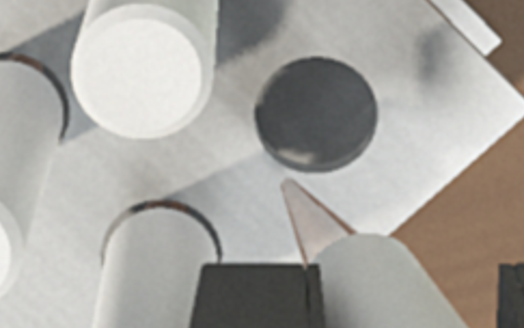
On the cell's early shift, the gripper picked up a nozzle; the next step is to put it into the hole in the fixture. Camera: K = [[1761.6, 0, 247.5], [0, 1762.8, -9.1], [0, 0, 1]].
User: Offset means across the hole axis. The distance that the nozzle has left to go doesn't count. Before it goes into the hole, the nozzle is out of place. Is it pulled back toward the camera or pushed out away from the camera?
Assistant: Pushed out

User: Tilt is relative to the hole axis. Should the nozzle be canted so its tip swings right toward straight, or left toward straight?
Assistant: Right

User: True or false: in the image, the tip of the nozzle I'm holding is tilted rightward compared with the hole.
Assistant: False

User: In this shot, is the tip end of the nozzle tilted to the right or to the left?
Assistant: It's tilted to the left.

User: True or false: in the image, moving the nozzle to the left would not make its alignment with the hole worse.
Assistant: False

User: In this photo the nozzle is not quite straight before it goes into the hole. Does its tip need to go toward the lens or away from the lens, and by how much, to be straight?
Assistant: Away from the lens, 3°
